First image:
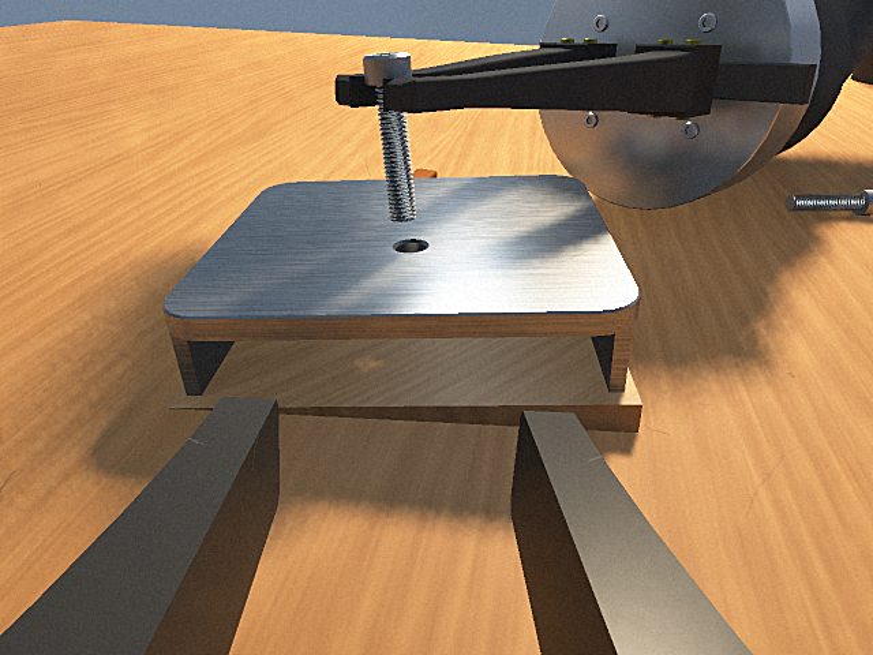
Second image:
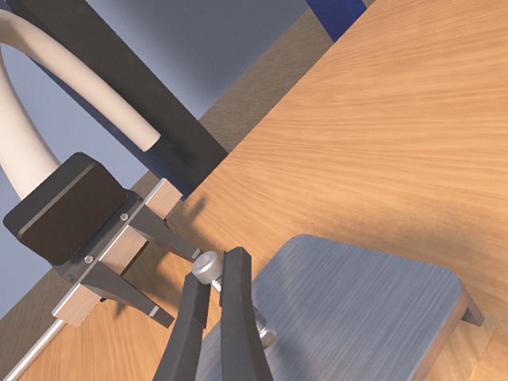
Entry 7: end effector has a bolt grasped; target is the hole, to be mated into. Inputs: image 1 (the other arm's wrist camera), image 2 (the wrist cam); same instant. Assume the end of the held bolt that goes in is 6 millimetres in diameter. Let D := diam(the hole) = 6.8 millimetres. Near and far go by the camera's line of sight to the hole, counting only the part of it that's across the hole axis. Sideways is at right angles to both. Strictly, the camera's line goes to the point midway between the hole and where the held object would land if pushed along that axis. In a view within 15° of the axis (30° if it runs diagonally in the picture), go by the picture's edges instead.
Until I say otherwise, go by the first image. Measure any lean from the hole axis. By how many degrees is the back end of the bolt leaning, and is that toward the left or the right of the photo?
2°, toward the left.
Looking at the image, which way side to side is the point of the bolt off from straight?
Right
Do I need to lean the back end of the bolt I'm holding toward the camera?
Yes.
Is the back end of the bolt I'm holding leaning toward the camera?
No.
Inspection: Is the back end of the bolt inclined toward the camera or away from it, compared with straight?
The back end is inclined 3° away from the camera.
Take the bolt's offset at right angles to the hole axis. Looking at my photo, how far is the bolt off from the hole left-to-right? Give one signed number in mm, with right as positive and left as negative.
-1.2 mm
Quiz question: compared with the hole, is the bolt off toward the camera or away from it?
Away from it
